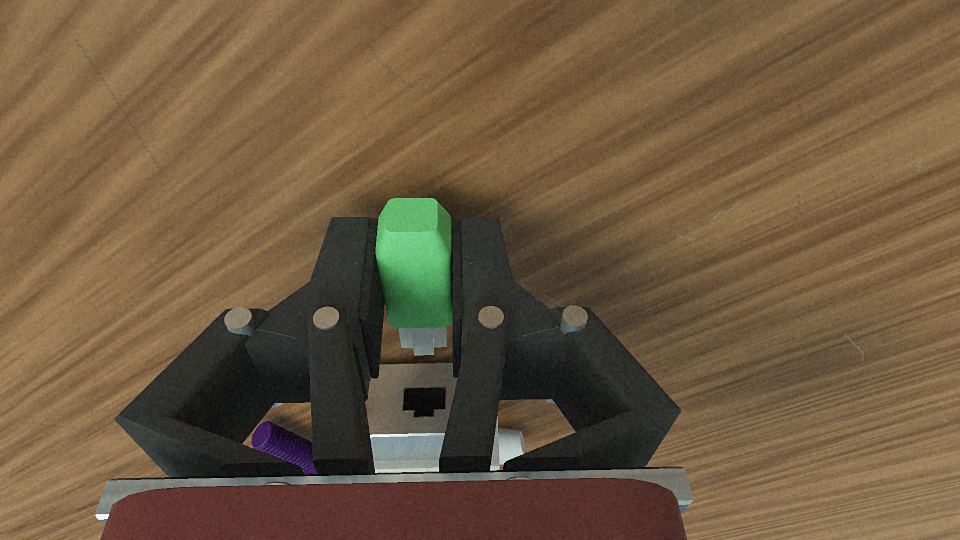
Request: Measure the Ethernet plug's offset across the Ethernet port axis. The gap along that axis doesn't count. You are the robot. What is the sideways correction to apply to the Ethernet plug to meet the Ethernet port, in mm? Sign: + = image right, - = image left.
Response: -2.5 mm
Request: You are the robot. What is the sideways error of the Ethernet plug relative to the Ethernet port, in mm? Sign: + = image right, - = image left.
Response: +2.5 mm
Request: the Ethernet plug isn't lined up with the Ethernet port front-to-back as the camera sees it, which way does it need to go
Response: forward, toward the camera
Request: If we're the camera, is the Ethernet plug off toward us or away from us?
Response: away from us
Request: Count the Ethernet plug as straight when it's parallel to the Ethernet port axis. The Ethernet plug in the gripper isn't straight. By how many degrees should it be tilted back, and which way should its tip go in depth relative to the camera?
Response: 5°, tip toward the camera
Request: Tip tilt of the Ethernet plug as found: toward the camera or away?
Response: As found, the tip is tilted 5° away from the camera.
